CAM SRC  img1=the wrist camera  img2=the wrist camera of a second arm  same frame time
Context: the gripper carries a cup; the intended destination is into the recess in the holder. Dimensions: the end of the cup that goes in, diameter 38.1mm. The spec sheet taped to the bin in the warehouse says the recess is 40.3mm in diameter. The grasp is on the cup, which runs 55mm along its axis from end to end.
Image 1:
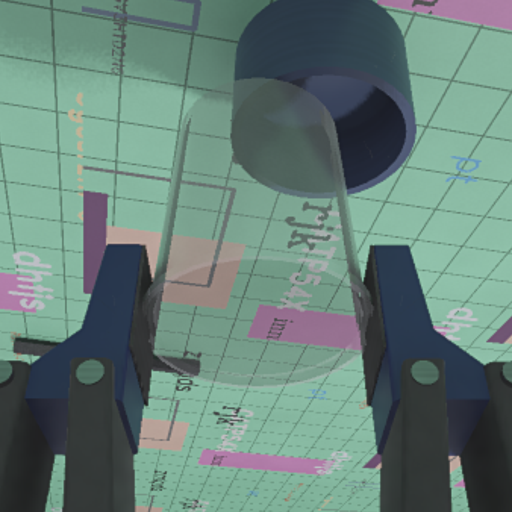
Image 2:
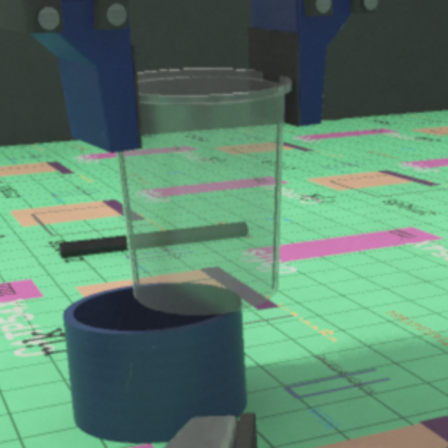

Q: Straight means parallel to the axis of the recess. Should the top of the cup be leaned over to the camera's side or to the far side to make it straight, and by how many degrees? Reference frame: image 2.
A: To the far side, 4 degrees.
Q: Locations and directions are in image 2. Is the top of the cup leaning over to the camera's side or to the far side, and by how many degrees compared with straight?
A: To the camera's side, 4 degrees.
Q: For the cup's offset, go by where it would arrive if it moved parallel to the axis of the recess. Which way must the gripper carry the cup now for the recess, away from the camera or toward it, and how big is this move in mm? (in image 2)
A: Toward the camera, 7.1 mm.
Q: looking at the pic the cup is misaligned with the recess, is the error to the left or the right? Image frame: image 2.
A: to the right
